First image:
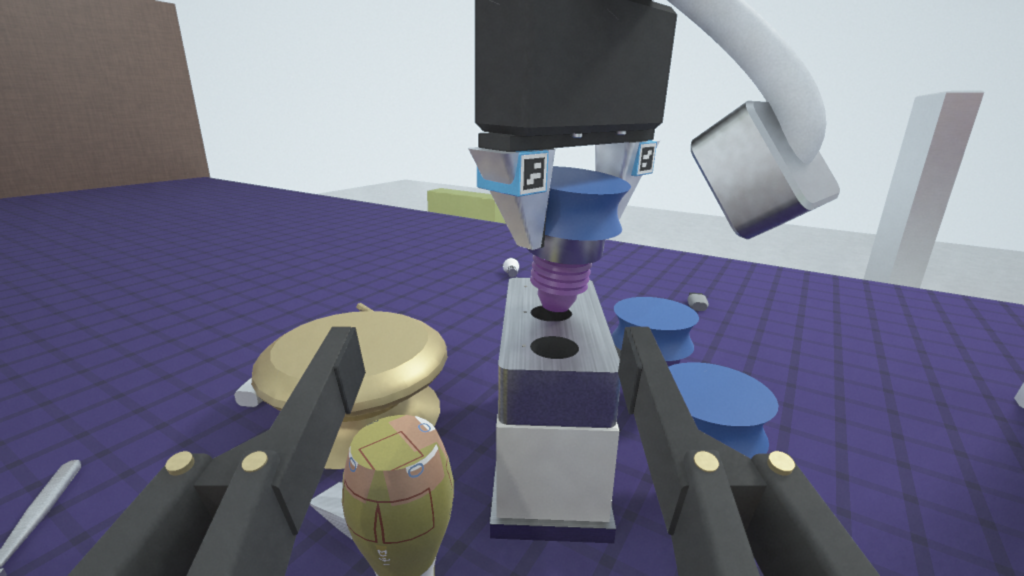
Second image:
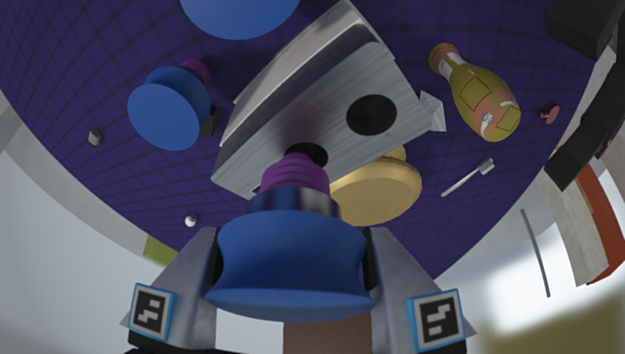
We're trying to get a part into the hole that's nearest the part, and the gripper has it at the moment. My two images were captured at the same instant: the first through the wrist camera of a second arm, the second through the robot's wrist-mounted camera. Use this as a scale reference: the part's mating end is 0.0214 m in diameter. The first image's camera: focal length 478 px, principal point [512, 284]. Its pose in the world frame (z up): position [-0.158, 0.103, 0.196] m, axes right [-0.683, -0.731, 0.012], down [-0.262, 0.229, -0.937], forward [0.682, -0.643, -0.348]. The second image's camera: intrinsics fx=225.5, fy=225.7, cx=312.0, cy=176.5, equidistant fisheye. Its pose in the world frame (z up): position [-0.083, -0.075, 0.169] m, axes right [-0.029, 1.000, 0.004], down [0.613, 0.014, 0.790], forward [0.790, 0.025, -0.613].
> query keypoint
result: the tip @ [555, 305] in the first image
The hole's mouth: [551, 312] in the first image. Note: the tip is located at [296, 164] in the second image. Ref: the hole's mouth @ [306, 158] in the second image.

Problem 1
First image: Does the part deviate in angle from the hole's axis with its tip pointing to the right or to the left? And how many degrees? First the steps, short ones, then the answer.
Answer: Tip at [555, 305]
50 mm back along its center line: [568, 217]
If it were straight, that would be at [559, 214]
The difference has a component of 8.9 px to the right
At about 1.98 px/mm, that's 8.9 / 1.98 = 4.5 mm
Its rear end leans asin(4.5 / 50) = 5° that way, so its tip points to the left
So: 5 degrees left

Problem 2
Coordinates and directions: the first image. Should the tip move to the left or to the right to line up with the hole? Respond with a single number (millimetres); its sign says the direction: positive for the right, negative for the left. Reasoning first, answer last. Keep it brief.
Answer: Tip at [555, 305], hole at [551, 312]
Gap along the axis ≈ 2.8 mm
Pushed straight in, it lands at [555, 309]
Its miss has a component of 4.0 px to the right
Scale that way ≈ 1.84 px/mm
Offset = 4.0 / 1.84 = 2.2 mm
So: -2.2

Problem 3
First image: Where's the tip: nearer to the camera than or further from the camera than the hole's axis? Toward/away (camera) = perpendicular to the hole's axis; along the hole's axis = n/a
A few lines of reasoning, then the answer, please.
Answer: The first image: tip at [555, 305], hole at [551, 312]
The second image: tip at [296, 164], hole at [306, 158]
Let g be the gap along the axis, d the offset away from the first image's camera, and s the offset to the right in the first image
s ≈ 2.2 mm
In the first image it looks 4.3 mm out along the axis: 0.92 g + 0.4 d = 4.3
In the second image it looks -4.7 mm across the axis (right is positive): -0.75 d - 0.67 s = -4.7
Solving: g = 2.8 mm, d = 4.3 mm
So: Further

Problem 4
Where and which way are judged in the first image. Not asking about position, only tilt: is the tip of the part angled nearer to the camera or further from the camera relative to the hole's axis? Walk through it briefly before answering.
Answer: If it were straight, the part would be seen about 67° from end-on
It's seen about 63° from end-on
Its rear end leans 67 - 63 = 4° nearer to the camera, so its tip points further from the camera
So: Further

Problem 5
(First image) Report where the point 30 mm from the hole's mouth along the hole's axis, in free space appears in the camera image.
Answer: [553, 259]

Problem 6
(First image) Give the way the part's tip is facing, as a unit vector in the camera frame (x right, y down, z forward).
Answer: [-0.09, 0.90, 0.43]

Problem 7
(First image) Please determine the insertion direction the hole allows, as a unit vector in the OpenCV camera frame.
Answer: [-0.01, 0.94, 0.35]

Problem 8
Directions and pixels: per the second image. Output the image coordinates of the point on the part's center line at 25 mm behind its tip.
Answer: [294, 204]

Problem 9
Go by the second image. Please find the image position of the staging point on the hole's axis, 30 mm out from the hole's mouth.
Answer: [305, 211]

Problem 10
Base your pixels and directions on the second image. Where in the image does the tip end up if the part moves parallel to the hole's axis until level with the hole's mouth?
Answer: [296, 160]

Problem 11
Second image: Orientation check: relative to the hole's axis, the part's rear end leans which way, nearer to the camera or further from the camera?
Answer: Nearer

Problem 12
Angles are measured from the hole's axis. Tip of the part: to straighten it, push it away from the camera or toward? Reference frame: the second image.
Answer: Toward

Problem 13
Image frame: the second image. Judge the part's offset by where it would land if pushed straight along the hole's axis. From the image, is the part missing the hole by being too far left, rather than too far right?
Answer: Yes

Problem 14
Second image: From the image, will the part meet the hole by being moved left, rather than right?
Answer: No
